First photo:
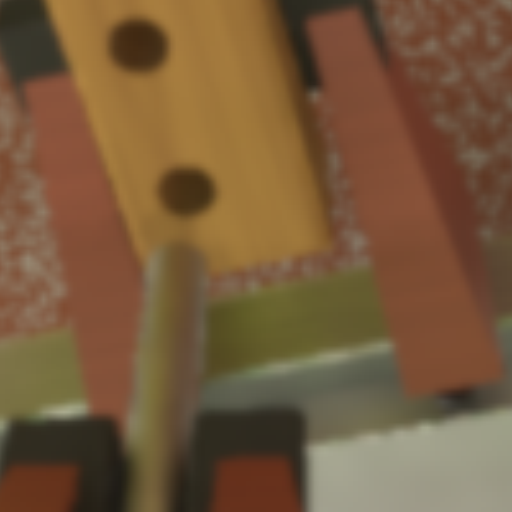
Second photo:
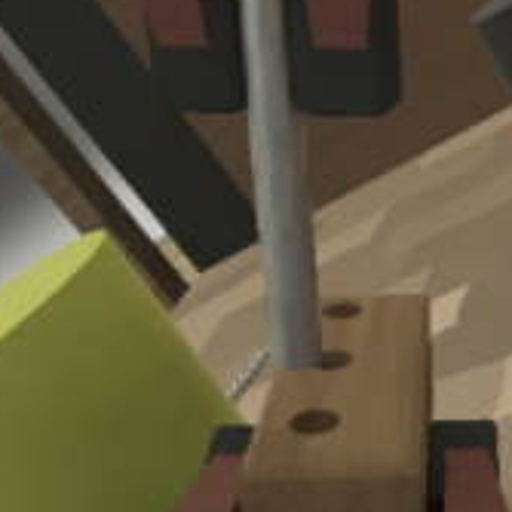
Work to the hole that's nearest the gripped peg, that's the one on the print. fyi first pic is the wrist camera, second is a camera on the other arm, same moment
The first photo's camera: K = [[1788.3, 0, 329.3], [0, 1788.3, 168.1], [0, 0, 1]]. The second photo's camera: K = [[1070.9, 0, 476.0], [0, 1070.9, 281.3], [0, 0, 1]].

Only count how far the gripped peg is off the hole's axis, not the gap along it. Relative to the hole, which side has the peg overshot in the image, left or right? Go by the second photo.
Left
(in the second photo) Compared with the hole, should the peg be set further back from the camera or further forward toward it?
Further back
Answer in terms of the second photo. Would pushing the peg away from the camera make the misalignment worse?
No
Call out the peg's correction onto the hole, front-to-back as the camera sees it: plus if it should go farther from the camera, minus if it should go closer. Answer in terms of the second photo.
+2.3 mm
